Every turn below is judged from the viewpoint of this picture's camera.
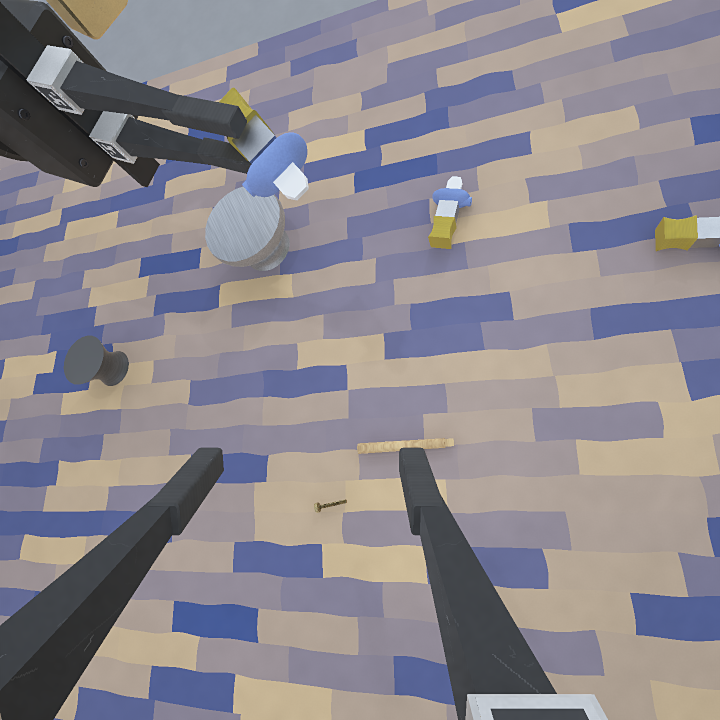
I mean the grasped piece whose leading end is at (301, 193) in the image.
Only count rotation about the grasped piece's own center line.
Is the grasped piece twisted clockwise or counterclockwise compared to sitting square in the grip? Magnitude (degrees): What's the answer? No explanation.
Counterclockwise, 8°
